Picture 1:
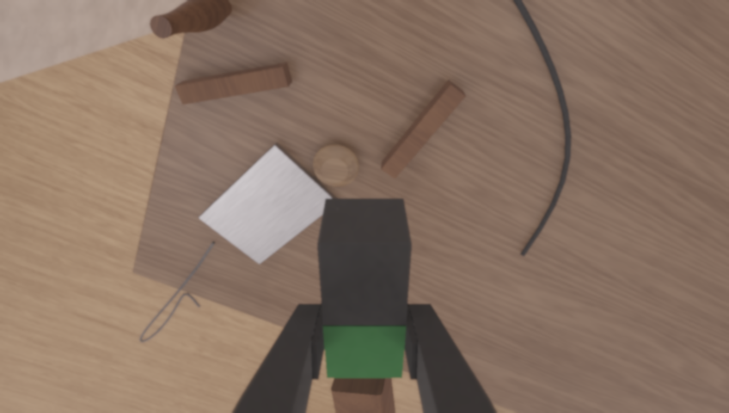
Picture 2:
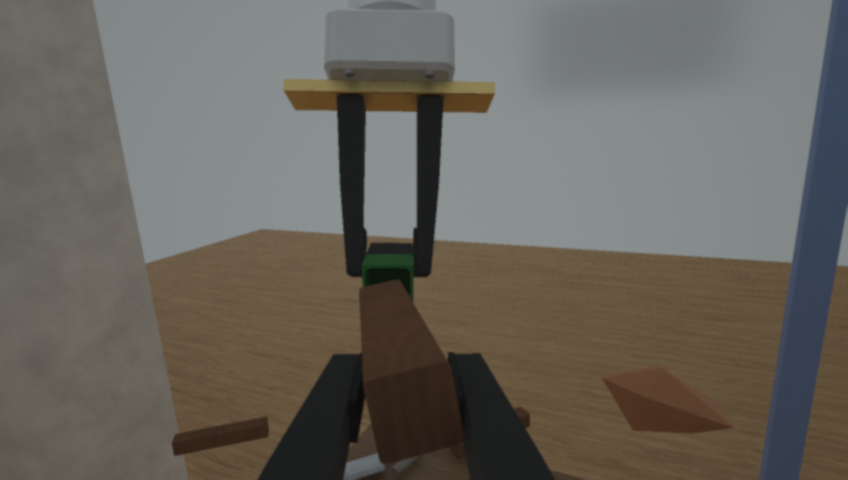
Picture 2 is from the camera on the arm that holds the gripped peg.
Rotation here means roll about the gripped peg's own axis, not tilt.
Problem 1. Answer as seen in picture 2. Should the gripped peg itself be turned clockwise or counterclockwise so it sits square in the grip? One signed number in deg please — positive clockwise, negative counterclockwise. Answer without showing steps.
12
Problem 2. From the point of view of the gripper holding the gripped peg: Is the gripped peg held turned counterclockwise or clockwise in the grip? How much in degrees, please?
12 degrees counterclockwise
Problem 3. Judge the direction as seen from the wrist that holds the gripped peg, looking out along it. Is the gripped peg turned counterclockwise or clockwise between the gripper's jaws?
Counterclockwise
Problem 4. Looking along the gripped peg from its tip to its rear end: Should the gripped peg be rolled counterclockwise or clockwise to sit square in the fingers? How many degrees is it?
12 degrees counterclockwise
